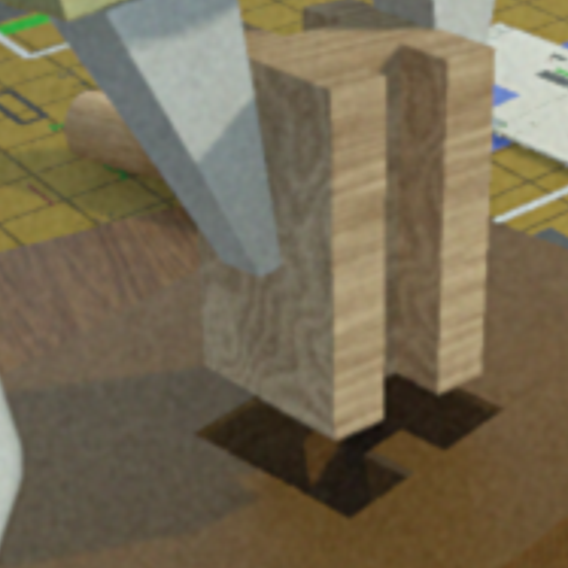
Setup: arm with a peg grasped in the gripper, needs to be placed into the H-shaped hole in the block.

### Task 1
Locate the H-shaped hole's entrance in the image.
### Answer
(349, 421)
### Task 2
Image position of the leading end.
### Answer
(344, 369)
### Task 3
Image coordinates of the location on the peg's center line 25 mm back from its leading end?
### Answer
(343, 243)
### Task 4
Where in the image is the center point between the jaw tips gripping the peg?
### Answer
(350, 218)
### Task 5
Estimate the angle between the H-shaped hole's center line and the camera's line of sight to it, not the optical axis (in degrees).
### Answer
54°
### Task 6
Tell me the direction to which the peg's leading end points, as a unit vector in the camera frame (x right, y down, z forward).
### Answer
[-0.07, 0.84, 0.54]
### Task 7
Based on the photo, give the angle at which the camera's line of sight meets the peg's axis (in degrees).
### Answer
62°
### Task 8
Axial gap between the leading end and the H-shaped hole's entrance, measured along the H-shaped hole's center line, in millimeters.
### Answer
10.9 mm
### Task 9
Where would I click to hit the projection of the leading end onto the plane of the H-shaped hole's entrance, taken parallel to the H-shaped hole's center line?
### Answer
(350, 418)
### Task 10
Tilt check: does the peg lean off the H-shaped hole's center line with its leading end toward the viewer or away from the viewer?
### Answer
toward
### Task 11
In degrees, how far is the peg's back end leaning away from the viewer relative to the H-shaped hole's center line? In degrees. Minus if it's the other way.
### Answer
5
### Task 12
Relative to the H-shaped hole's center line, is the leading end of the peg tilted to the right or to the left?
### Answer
left
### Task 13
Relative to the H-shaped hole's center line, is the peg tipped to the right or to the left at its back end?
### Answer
right
